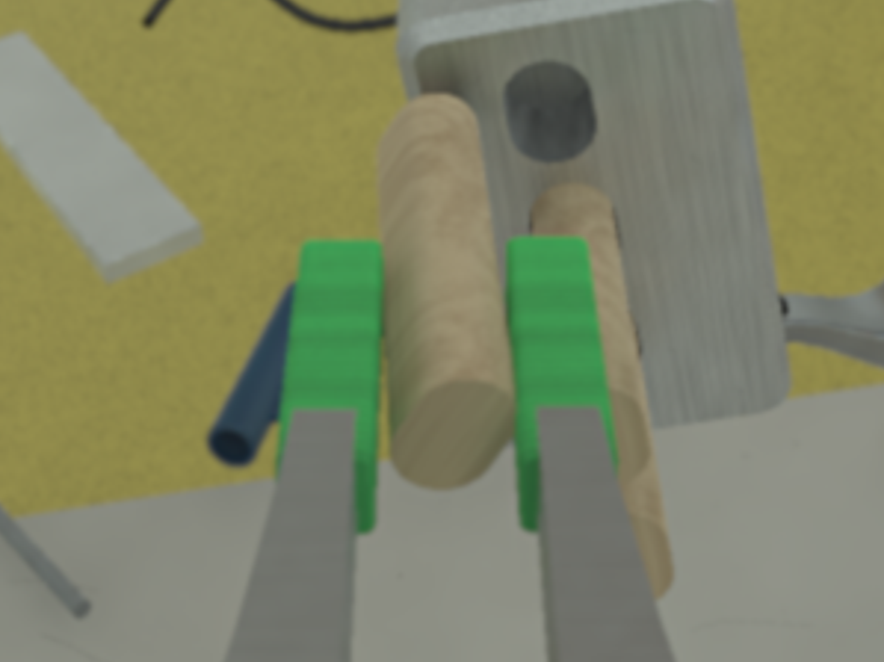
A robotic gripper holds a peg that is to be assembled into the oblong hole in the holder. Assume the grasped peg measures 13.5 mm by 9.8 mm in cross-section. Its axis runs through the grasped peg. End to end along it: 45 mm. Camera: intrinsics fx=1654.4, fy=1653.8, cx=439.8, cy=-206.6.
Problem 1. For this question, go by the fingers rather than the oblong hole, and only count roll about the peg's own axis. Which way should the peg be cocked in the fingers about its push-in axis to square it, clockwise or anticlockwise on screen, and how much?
anticlockwise, 30.9°
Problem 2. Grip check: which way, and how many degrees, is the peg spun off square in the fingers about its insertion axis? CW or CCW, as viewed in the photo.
CW 30.9°
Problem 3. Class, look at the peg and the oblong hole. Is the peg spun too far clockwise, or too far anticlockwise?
clockwise
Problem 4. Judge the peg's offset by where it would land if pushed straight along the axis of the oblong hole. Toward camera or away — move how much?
0.7 mm toward the camera.
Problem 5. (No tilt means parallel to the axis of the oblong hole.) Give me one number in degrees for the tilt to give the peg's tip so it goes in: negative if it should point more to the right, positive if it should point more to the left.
-3.4°
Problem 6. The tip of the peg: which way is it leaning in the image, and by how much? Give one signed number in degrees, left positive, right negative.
3.4°
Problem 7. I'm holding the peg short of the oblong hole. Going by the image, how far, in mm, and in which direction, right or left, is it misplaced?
14.5 mm, left
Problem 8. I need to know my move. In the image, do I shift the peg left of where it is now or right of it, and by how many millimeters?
Right of it, 14.5 mm
